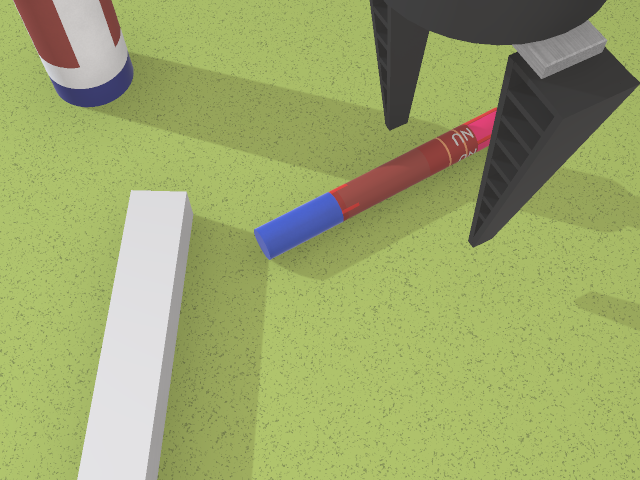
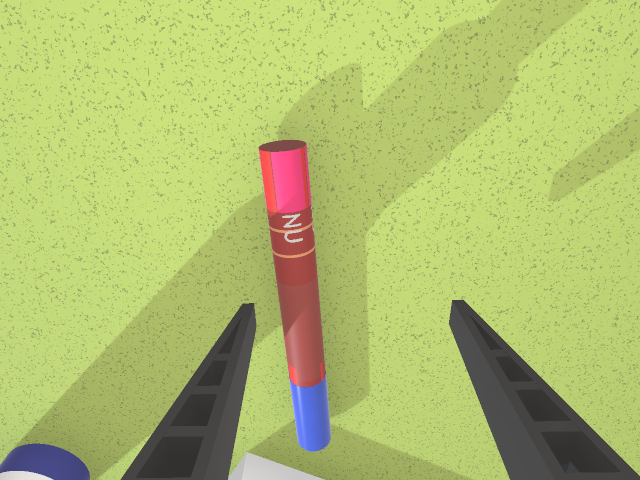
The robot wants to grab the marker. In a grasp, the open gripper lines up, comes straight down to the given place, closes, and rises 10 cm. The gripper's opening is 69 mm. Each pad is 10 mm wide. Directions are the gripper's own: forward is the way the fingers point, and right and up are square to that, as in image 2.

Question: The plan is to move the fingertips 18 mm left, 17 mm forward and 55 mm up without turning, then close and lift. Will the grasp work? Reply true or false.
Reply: true
